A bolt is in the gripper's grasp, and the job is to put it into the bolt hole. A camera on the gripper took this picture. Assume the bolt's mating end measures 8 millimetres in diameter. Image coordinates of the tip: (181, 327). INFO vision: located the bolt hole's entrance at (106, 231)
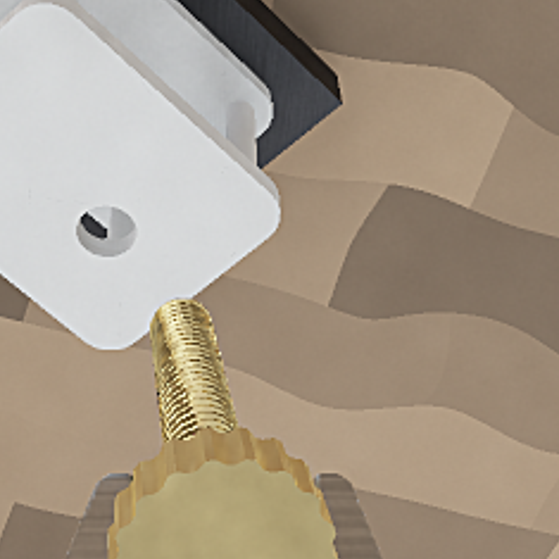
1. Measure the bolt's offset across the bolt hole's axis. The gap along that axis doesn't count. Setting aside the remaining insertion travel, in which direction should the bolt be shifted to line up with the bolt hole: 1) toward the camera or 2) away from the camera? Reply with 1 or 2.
2
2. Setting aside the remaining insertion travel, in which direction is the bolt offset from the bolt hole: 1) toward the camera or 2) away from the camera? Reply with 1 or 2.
1
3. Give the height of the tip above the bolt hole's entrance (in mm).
27 mm
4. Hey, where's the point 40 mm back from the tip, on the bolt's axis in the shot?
(214, 511)
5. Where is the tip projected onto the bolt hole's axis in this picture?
(85, 357)
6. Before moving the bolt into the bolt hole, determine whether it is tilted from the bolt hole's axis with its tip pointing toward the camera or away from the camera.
Away
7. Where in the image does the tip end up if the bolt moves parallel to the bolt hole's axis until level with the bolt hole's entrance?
(187, 204)
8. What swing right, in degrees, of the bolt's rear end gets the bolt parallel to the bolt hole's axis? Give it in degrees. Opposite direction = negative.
-5
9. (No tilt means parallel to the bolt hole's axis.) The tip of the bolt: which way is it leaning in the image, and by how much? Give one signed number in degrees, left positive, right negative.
5°
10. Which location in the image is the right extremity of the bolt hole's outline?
(136, 234)
